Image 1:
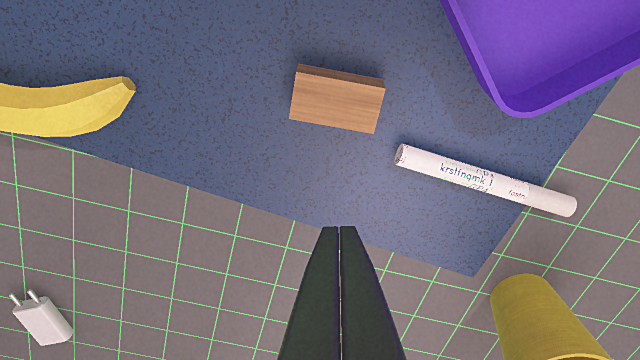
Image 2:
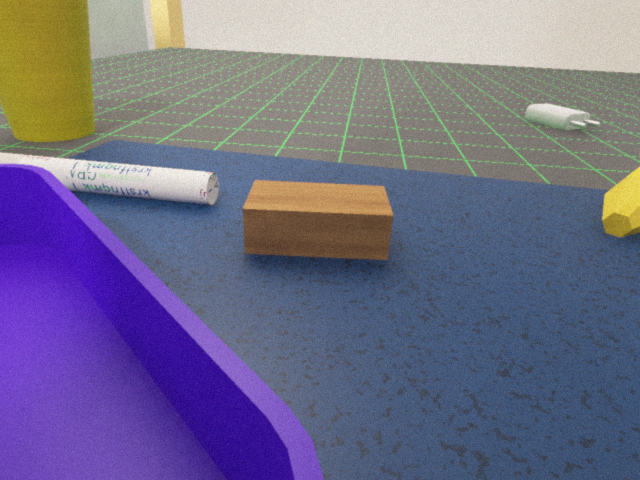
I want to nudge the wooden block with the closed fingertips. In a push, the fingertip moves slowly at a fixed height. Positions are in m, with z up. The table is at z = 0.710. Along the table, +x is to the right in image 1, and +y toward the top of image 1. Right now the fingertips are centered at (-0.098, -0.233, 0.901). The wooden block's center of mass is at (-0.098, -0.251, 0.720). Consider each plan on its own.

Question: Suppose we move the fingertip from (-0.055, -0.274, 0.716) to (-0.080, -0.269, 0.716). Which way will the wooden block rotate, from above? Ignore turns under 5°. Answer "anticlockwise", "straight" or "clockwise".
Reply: clockwise

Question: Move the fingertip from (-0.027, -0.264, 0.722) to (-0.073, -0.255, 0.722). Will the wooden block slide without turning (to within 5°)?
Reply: Yes.

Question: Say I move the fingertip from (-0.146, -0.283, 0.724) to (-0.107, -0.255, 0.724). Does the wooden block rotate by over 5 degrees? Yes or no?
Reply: Yes

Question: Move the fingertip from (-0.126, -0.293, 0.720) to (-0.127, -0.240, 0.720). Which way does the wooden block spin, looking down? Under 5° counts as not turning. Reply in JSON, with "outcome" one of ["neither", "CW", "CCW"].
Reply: {"outcome": "CW"}

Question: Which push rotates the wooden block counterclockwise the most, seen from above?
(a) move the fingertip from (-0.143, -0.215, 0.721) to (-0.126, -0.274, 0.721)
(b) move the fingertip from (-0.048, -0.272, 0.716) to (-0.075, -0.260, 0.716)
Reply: (a)
